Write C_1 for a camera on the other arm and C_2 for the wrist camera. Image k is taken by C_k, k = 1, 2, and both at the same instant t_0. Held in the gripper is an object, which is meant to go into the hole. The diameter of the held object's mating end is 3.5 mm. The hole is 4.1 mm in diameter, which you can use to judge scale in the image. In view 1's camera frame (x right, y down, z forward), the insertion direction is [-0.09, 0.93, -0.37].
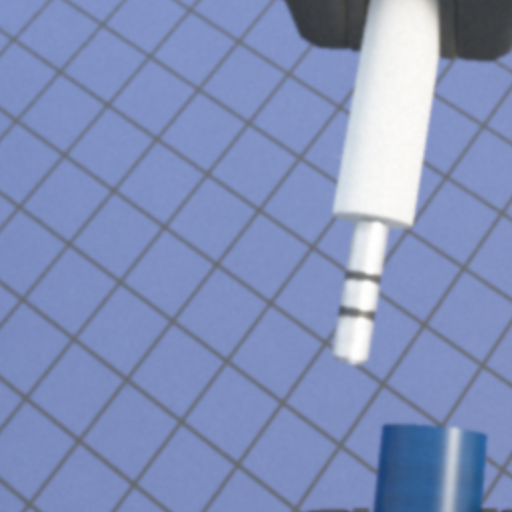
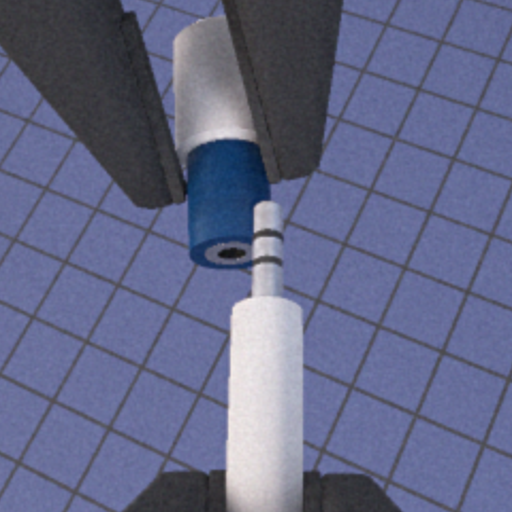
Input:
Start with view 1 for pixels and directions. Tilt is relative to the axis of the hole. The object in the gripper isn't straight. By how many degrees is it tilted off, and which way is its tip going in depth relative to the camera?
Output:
6.1°, tip away from the camera

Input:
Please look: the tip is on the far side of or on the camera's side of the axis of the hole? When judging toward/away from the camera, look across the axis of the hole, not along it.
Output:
Camera's side

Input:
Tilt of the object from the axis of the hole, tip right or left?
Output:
Left

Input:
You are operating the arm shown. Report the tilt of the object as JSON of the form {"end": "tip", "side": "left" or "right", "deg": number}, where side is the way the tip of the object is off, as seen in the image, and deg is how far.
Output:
{"end": "tip", "side": "left", "deg": 2.9}
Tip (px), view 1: (348, 363)
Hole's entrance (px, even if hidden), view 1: (434, 430)
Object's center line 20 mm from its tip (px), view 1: (381, 161)
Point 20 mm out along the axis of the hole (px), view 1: (450, 257)
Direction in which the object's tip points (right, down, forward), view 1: [-0.15, 0.95, -0.27]
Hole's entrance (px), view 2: (231, 253)
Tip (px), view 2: (268, 205)
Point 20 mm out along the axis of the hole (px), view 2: (238, 395)
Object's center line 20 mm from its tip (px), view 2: (266, 362)
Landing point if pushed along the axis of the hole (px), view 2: (266, 179)
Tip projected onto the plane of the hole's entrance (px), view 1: (343, 402)

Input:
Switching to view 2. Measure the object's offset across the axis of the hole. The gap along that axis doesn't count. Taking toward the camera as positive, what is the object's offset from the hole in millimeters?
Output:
22.3 mm

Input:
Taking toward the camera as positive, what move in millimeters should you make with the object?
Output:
-22.3 mm
